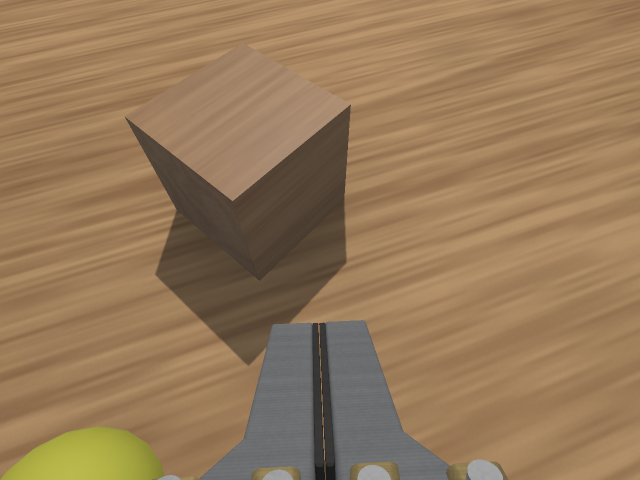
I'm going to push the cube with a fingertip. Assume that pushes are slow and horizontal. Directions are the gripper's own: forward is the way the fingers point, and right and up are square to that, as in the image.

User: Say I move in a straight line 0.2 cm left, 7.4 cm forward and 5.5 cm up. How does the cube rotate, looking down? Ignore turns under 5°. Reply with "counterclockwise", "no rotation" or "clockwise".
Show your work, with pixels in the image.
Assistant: The push goes from (320, 357) to (304, 105).
In the image, it goes mostly up.
The center of mass is at (251, 164). Projected to the push's height, it's at (247, 147).
The push's line passes right of the center of mass.
Pushing up, right of the center of mass, turns it counterclockwise.
Answer: counterclockwise

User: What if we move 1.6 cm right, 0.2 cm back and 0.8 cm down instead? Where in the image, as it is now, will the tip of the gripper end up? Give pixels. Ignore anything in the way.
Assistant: (386, 383)

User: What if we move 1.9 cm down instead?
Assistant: (322, 416)

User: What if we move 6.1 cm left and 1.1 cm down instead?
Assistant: (82, 403)

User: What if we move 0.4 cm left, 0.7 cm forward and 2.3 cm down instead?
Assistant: (307, 405)

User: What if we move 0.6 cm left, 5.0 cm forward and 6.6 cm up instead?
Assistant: (288, 71)
